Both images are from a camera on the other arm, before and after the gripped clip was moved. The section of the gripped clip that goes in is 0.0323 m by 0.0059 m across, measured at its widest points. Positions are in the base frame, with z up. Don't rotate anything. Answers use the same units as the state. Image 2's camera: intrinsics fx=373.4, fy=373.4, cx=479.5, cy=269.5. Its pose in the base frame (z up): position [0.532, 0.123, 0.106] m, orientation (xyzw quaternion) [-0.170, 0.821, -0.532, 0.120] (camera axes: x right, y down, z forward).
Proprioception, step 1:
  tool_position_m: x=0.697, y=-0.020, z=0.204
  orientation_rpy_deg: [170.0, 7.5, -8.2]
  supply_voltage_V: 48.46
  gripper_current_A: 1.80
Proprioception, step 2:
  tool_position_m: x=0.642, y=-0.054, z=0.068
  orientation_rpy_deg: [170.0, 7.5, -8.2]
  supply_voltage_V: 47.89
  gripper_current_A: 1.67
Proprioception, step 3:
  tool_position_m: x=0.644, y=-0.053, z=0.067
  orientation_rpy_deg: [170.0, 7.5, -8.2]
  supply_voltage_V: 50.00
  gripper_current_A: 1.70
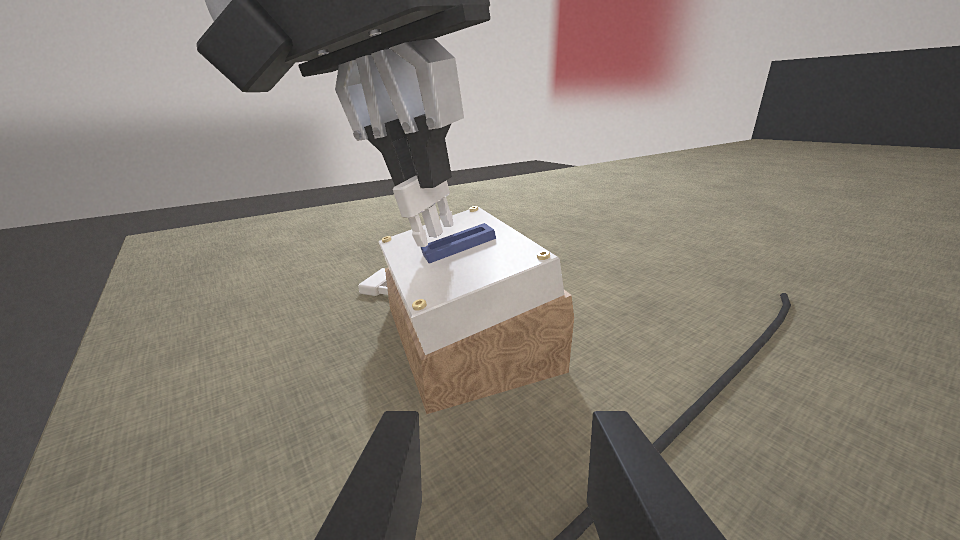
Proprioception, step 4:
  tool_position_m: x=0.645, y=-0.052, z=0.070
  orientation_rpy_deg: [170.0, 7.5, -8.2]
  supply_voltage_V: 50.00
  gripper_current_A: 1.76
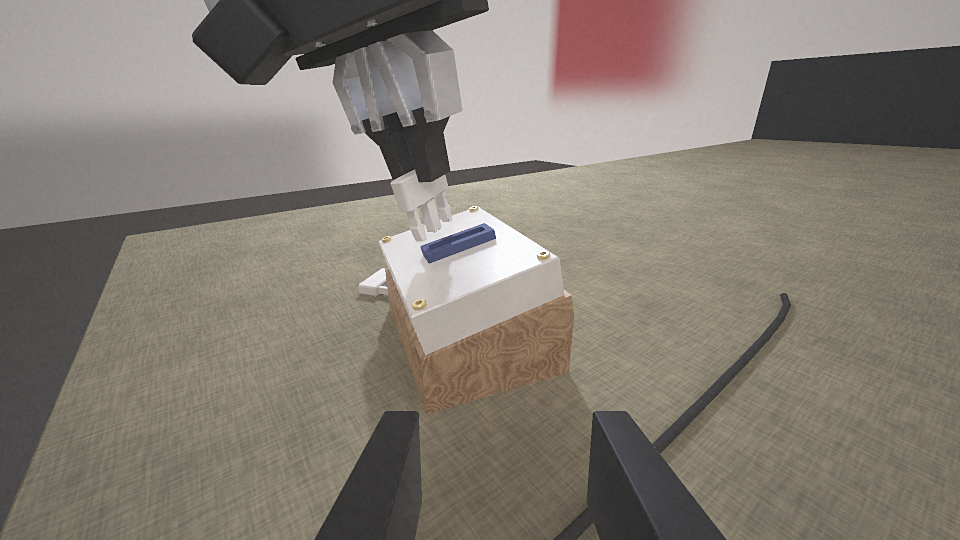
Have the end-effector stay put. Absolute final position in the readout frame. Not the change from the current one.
x=0.645, y=-0.052, z=0.070
